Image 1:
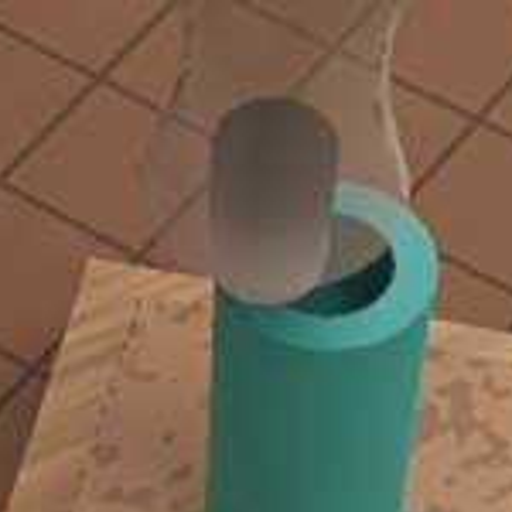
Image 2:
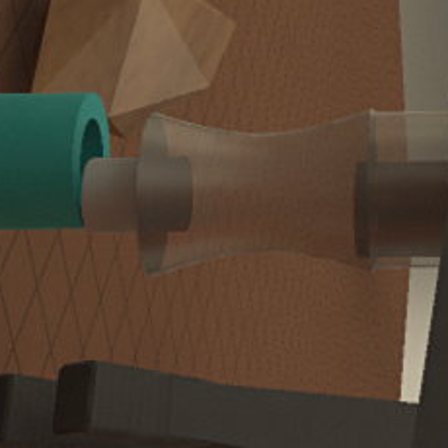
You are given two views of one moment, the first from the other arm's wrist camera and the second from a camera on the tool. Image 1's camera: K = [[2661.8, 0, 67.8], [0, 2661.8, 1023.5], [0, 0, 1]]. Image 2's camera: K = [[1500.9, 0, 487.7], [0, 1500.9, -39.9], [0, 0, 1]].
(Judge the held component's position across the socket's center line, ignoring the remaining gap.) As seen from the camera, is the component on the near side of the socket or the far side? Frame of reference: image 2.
near

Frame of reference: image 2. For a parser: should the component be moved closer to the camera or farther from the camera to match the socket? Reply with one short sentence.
It should be moved farther from the camera.

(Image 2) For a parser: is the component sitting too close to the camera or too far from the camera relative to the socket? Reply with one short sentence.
It is too close to the camera.

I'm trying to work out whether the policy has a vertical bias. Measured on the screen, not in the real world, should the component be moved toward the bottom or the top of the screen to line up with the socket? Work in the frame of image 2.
Top
